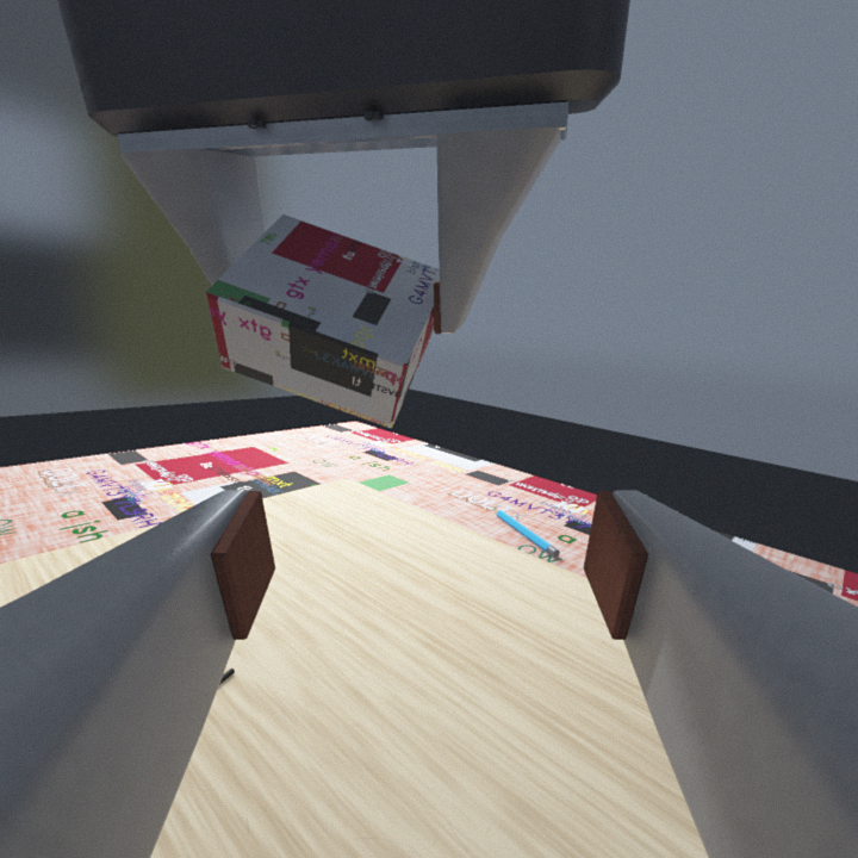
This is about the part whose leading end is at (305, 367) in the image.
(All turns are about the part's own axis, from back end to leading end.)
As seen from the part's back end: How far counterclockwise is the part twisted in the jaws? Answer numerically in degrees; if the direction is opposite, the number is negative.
19.2
